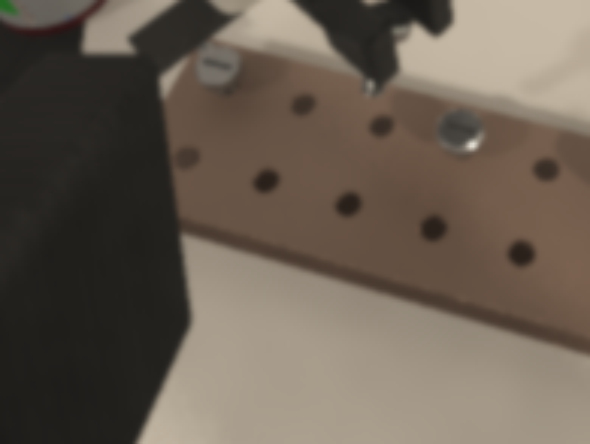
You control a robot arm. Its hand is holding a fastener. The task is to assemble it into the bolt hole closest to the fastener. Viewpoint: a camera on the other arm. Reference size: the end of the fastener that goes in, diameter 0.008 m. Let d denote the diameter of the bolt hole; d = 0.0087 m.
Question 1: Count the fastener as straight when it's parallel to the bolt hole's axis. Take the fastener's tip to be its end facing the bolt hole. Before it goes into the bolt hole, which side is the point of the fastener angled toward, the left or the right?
It's angled toward the left.
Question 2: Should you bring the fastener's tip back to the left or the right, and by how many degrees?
The right, 20°
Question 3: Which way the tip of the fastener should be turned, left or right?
It should be turned to the right.
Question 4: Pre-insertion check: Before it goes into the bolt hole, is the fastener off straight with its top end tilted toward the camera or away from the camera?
Its top end is tilted 12° away from the camera.
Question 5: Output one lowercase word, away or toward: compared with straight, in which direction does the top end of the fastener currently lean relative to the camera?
away
